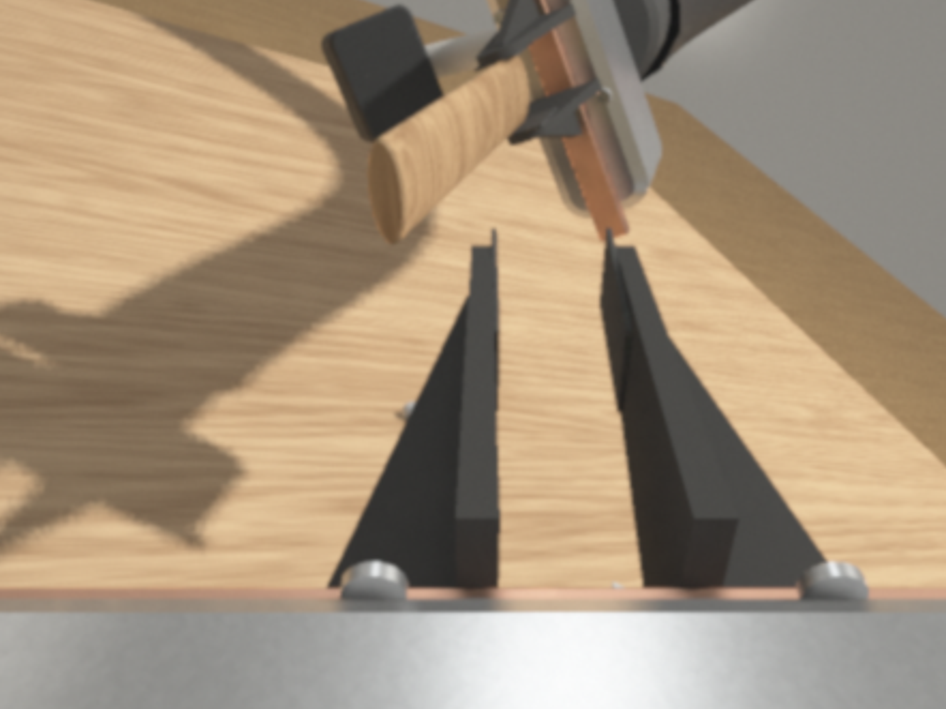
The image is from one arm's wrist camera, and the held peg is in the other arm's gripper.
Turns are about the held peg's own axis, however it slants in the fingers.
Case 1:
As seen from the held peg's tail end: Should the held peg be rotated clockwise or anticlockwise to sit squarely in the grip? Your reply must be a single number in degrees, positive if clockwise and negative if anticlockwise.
16.5
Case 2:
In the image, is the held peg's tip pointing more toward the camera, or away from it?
Toward
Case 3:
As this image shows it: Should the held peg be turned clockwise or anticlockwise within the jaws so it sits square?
Anticlockwise
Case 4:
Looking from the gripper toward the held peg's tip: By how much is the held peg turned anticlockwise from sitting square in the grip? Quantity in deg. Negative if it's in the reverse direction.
16.5
